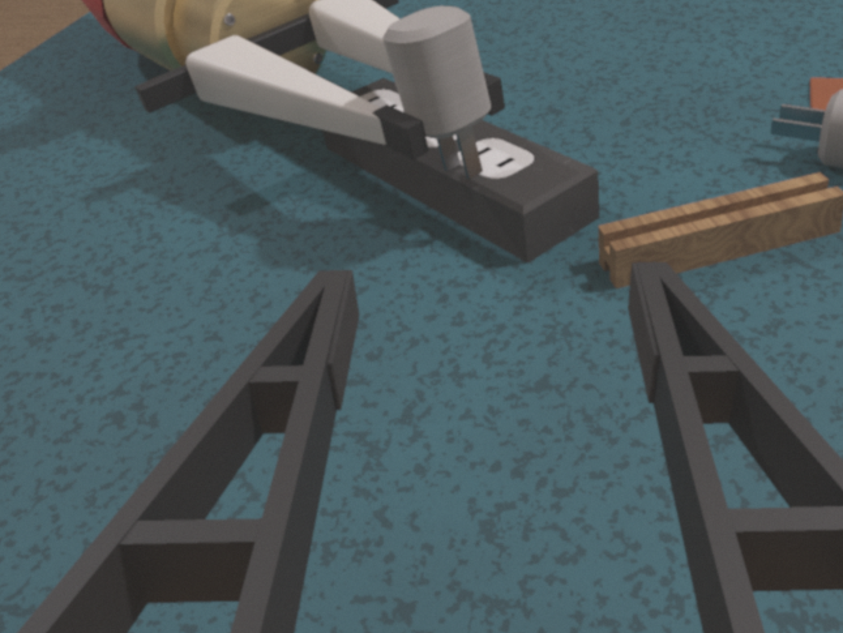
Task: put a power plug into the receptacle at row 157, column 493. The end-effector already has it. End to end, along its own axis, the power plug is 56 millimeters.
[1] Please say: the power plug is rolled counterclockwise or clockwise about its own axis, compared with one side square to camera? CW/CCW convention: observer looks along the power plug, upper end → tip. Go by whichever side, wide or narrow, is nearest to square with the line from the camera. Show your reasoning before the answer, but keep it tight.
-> Across its tip, its midline runs from (457, 175) to (470, 167)
Square to the camera, that would run from (455, 174) to (472, 169)
So it's rolled about 33° counterclockwise
Final answer: Counterclockwise

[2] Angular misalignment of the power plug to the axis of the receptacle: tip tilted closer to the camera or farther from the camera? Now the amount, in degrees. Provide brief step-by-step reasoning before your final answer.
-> If it were straight, the power plug would be seen about 60° from end-on
It's seen about 65° from end-on
Its upper end leans 65 - 60 = 5° farther from the camera, so its tip points closer to the camera
Final answer: 5° closer

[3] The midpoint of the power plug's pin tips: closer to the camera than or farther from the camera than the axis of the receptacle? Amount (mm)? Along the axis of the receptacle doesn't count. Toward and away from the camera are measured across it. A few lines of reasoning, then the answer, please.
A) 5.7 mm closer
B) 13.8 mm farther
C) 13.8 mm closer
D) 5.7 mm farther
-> Tip at (464, 171), receptacle at (493, 157)
Gap along the axis ≈ 3.3 mm
Pushed straight in, it lands at (465, 179)
Its miss has a component of 19.1 px closer to the camera
Scale that way ≈ 1.38 px/mm
Offset = 19.1 / 1.38 = 13.8 mm
Final answer: C

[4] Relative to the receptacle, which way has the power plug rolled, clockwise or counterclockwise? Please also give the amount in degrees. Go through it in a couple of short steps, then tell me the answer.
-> Across its tip, its midline runs from (457, 175) to (470, 167)
Matched to the receptacle, that would run from (457, 175) to (470, 167)
So it's rolled about 0°
Final answer: 0°

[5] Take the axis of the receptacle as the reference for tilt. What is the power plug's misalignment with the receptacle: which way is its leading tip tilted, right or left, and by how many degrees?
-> Right, 6 degrees

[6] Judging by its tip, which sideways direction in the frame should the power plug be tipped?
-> Left

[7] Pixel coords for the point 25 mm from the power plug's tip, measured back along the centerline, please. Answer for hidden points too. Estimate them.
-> (447, 106)

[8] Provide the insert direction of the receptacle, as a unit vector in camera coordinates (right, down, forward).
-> [0.10, 0.81, 0.57]

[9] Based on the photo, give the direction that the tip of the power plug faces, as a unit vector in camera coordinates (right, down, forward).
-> [0.22, 0.84, 0.50]

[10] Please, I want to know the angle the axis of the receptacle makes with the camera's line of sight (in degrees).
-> 61

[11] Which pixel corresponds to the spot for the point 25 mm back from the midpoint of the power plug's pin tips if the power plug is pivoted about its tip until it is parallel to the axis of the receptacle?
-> (455, 107)
